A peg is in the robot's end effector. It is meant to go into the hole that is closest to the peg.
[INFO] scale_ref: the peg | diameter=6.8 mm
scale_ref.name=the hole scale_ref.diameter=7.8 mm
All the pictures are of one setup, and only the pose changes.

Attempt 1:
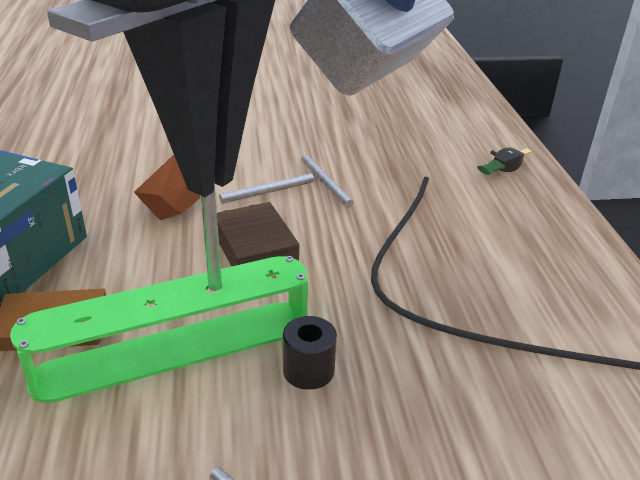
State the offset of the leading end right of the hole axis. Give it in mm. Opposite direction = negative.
1
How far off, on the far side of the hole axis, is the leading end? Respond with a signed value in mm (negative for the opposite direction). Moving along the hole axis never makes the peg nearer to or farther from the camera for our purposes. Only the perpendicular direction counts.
1
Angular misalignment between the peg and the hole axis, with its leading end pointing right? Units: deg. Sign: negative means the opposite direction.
0
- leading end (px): [215, 286]
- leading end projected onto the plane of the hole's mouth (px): [215, 286]
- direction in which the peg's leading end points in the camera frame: [-0.03, 0.81, 0.59]

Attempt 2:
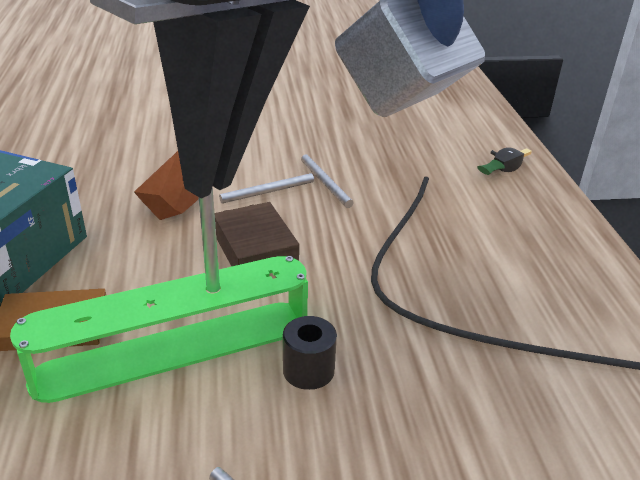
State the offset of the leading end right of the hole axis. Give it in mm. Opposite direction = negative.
0
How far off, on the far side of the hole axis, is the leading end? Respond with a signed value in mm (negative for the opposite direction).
0
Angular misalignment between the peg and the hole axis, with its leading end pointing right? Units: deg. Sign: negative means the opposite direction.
0
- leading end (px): [213, 288]
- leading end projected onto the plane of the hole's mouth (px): [213, 288]
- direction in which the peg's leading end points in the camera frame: [-0.03, 0.81, 0.59]
